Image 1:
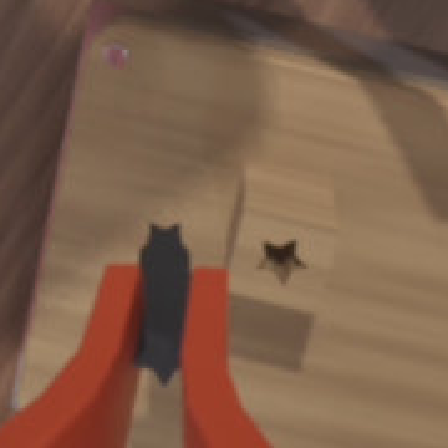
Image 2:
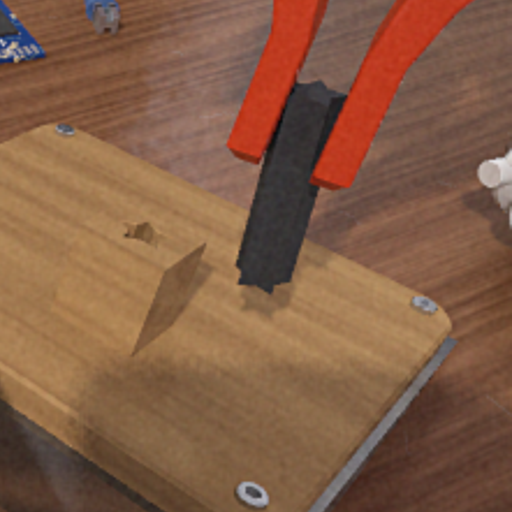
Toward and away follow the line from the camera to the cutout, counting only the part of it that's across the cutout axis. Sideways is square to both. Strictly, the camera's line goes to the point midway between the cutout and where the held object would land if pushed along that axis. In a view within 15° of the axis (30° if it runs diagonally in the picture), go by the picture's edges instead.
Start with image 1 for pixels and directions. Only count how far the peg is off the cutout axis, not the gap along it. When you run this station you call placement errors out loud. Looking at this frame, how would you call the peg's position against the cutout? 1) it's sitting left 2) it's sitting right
1
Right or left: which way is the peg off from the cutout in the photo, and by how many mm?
Left, 18 mm
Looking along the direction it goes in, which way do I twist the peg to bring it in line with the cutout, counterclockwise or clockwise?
Twist it 6° counterclockwise.
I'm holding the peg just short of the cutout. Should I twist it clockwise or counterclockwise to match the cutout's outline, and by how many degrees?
Counterclockwise, 6 degrees.
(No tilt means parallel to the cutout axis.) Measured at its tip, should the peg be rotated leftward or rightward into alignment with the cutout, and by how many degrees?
Rightward, 6°
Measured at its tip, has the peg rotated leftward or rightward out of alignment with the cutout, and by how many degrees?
Leftward, 6°
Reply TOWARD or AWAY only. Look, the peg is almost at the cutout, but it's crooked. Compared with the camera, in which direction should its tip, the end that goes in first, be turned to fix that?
TOWARD
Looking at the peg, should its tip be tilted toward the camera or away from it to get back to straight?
toward
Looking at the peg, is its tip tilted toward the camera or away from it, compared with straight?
away
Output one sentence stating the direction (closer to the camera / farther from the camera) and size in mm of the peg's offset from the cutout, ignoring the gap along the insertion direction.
The peg is 2 mm closer to the camera.
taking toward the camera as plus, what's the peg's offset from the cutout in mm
+2 mm
